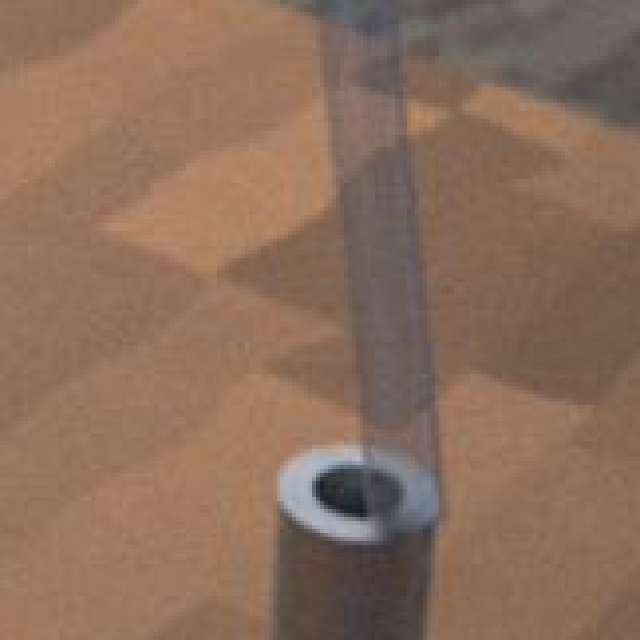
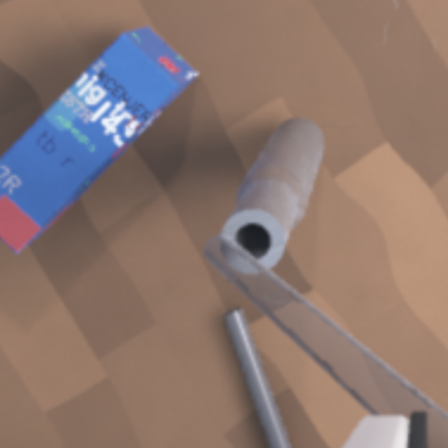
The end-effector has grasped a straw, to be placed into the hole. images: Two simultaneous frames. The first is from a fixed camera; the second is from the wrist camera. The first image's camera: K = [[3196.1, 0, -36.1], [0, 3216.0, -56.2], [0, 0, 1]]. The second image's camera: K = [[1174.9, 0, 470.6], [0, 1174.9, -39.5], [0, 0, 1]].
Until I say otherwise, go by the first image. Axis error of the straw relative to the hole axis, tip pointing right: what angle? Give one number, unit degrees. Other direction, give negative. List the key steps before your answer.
Tip at (408, 521)
30 mm back along its center line: (367, 134)
If it were straight, that would be at (440, 180)
The difference has a component of 76.6 px left
At about 13.67 px/mm, that's 76.6 / 13.67 = 5.6 mm
Its rear end leans asin(5.6 / 30) = 11° that way, so its tip points right
=> 11
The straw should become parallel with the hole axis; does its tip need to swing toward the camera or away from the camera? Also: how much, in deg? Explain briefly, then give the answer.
If it were straight, the straw would be seen about 54° from end-on
It's seen about 73° from end-on
Its rear end leans 73 - 54 = 19° away from the camera, so its tip points toward the camera
=> Away, 19°
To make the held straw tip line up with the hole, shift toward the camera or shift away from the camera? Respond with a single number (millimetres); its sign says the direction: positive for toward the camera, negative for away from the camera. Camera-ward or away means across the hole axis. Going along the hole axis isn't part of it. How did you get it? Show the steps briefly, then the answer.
The first image: tip at (408, 521), hole at (358, 491)
The second image: tip at (219, 249), hole at (252, 241)
Let g be the gap along the axis, d the offset away from the first image's camera, and s the offset to the right in the first image
s ≈ 4.0 mm
In the first image it looks -1.8 mm out along the axis: 0.81 g + 0.58 d - 0.01 s = -1.8
In the second image it looks -5.1 mm across the axis (right is positive): 1.0 d - 0.08 s = -5.1
Solving: g = 1.2 mm, d = -4.8 mm
=> -4.8
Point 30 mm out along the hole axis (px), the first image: (386, 156)
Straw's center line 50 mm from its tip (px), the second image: (298, 318)
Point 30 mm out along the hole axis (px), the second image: (232, 283)
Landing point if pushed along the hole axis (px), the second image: (220, 248)
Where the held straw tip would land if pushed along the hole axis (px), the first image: (407, 534)
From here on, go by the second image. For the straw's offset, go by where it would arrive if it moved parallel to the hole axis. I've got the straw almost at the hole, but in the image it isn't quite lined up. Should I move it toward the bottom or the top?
top
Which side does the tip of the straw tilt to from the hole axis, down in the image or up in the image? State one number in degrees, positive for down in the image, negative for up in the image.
0
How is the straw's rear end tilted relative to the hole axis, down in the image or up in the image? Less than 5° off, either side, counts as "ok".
ok
